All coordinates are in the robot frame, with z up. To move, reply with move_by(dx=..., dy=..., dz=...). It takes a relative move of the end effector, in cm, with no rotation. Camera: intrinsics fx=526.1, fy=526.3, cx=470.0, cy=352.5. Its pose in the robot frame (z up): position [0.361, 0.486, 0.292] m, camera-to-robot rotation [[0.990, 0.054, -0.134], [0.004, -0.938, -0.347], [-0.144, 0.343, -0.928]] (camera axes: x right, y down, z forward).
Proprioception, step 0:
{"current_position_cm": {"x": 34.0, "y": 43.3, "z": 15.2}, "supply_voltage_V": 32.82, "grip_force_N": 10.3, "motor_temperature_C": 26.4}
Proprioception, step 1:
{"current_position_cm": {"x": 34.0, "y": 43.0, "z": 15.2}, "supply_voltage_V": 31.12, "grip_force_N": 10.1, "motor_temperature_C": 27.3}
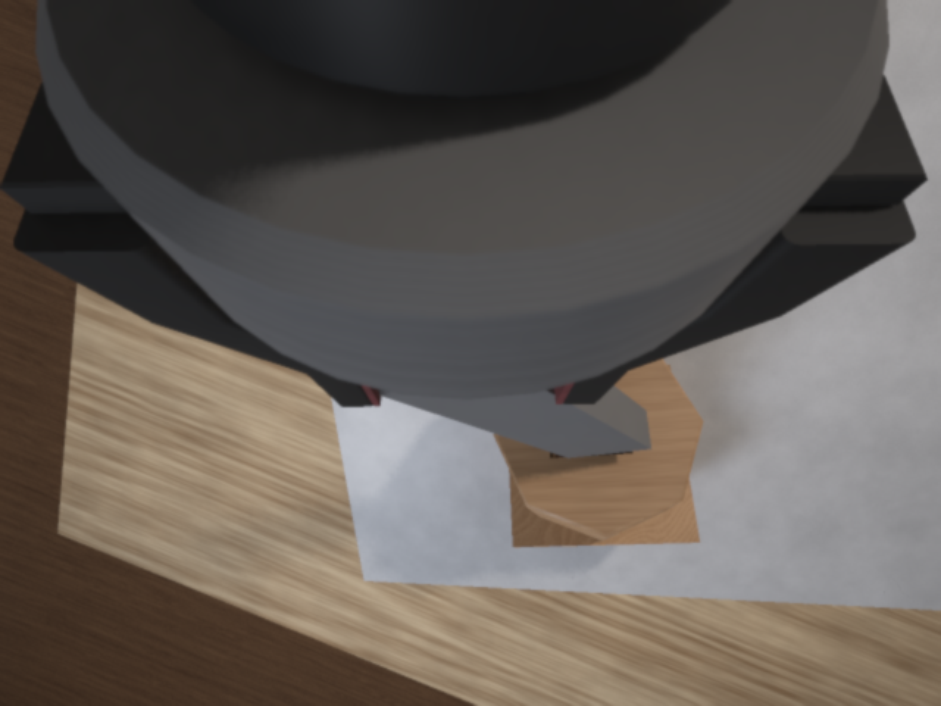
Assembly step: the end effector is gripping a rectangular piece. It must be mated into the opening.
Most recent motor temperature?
27.3 C
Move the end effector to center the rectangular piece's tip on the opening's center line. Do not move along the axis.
move_by(dx=-0.8, dy=0.0, dz=-0.1)
